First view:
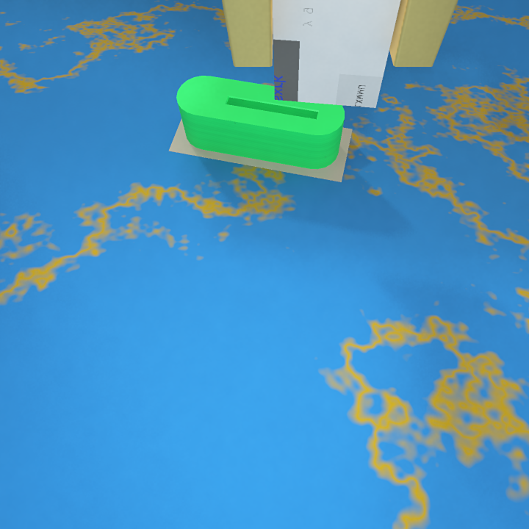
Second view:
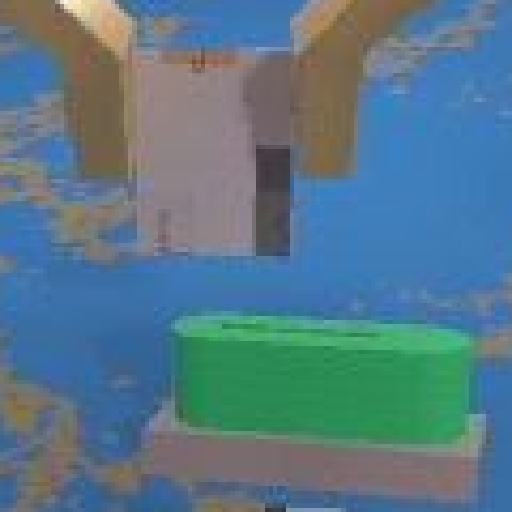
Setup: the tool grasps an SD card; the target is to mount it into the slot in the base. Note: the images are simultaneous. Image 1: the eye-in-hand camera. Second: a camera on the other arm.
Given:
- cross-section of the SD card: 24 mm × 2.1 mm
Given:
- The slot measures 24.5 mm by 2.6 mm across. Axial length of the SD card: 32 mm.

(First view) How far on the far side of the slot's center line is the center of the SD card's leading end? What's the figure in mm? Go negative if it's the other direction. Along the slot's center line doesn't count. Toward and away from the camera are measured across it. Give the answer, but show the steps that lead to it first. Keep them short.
The first view: leading end at (325, 101), slot at (272, 107)
The second view: leading end at (214, 253), slot at (297, 330)
Let g be the gap along the axis, d the offset away from the first view's camera, and s the offset to the right in the first view
s ≈ 13.2 mm
In the first view it looks 1.1 mm out along the axis: 0.68 g + 0.73 d - 0.05 s = 1.1
In the second view it looks 11.8 mm out along the axis: 0.96 g - 0.27 d = 11.8
Solving: g = 10.3 mm, d = -7.2 mm
Answer: -7.2

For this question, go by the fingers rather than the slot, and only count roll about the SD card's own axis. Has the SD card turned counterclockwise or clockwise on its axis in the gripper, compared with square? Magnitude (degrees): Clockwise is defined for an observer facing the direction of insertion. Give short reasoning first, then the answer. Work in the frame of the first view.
Across its leading end, its midline runs from (275, 97) to (375, 105)
Square in the fingers, that would run from (274, 101) to (375, 100)
So it's rolled about 7° clockwise
Answer: Clockwise, 7°

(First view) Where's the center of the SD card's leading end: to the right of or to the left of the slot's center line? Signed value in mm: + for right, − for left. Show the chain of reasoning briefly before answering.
Leading end at (325, 101), slot at (272, 107)
Gap along the axis ≈ 10.2 mm
Pushed straight in, it lands at (321, 130)
Its miss has a component of 50.6 px right
Scale that way ≈ 3.83 px/mm
Offset = 50.6 / 3.83 = 13.2 mm
Answer: 13.2

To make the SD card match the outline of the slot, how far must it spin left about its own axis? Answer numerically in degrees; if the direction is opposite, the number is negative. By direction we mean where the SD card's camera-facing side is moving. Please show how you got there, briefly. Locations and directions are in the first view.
Across its leading end, its midline runs from (275, 97) to (375, 105)
Matched to the slot, that would run from (276, 93) to (375, 108)
So it's rolled about 5° right
Answer: 5

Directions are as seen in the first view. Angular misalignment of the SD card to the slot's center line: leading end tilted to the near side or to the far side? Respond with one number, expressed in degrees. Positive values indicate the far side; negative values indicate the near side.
-1
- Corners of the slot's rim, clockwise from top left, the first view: (228, 96), (318, 111), (316, 118), (226, 103)
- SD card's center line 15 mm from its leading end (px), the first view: (330, 48)
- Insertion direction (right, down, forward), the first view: [0.03, 0.43, 0.90]
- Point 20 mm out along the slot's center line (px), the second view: (298, 199)
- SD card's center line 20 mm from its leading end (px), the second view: (214, 125)
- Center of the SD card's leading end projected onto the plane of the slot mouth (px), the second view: (214, 316)

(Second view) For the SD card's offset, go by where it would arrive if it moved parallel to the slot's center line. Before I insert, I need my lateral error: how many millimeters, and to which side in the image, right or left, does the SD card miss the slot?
12.9 mm, left

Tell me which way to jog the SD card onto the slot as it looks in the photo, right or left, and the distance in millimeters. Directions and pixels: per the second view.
Right, 12.9 millimeters
